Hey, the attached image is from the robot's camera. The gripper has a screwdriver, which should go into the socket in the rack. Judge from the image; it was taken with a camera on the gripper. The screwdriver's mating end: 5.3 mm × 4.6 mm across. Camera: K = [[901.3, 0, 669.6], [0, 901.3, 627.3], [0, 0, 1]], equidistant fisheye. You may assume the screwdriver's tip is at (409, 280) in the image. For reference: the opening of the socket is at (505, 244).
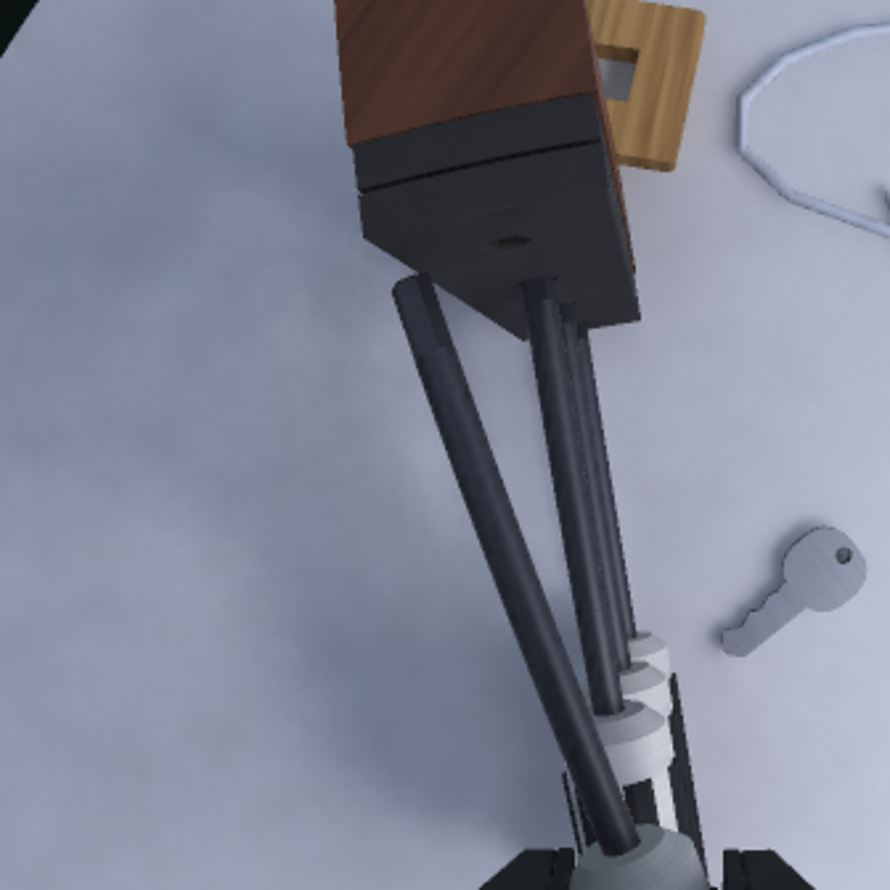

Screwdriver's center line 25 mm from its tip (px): (475, 467)
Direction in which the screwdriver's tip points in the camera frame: [-0.33, -0.92, -0.19]
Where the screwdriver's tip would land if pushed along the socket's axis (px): (405, 254)
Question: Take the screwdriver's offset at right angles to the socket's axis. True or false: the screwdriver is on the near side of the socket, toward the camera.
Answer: True
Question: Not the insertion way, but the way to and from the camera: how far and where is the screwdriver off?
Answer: 3 mm too close to the camera
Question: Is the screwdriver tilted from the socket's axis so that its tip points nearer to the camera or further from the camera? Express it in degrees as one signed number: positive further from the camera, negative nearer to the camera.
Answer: 2.6
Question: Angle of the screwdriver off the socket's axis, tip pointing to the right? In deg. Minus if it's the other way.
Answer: -10.2
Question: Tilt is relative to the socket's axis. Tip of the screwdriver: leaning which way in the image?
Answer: Left
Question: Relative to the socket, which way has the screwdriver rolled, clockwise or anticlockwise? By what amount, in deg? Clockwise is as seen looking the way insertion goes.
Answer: Can't tell exactly from this view: probably between 19.0 deg clockwise and 10.0 deg anticlockwise. I'd look again from closer, or from another side.
